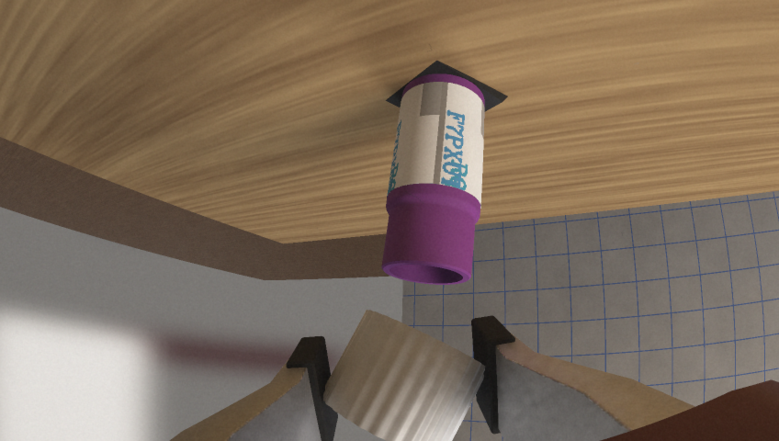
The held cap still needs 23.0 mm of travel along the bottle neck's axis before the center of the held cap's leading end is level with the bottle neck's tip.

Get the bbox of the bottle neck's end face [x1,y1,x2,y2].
[383, 262, 468, 284]
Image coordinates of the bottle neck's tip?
(426, 274)
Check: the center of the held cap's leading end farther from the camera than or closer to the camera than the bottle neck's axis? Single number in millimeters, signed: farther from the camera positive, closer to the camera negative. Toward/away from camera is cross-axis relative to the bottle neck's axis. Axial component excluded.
-20.8
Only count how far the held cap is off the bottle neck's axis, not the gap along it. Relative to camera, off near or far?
Near
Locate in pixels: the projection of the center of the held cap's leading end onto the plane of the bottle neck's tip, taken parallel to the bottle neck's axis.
(435, 258)
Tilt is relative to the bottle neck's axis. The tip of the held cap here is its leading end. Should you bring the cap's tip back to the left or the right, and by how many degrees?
The left, 20°
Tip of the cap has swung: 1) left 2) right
2
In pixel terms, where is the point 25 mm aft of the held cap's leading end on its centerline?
(383, 423)
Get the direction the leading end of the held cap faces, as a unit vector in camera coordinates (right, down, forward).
[0.46, -0.84, 0.29]
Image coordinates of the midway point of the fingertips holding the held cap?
(402, 371)
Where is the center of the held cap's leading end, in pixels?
(426, 341)
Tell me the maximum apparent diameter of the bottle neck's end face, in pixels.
86 px
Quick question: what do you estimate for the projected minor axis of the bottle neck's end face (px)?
20 px
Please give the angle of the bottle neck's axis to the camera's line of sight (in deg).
77°
